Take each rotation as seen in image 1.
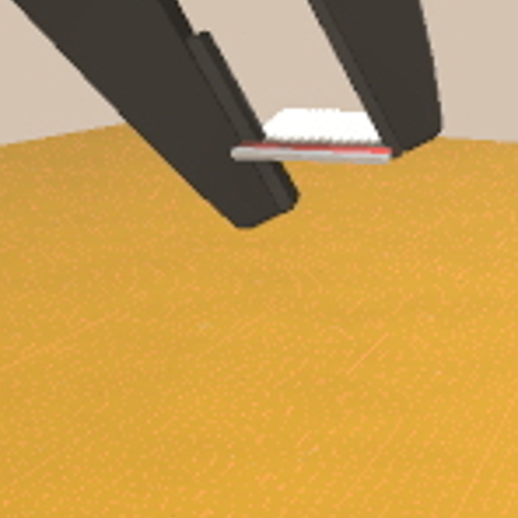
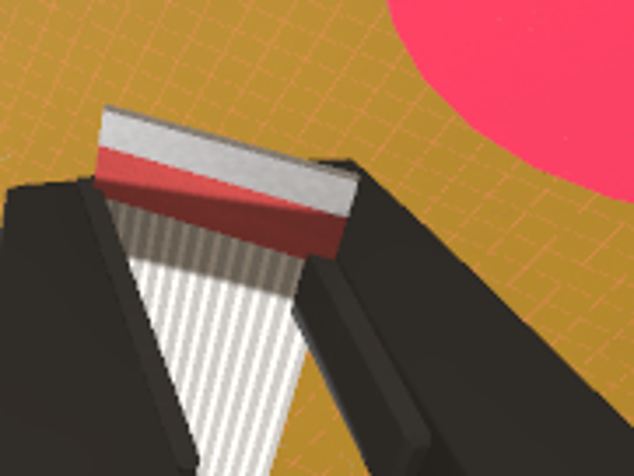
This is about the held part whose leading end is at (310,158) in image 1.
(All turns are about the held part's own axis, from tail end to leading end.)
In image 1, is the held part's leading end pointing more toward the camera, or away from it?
toward
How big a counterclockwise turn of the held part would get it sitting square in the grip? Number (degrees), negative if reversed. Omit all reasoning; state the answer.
29.0
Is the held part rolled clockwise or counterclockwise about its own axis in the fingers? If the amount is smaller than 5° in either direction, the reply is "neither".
clockwise
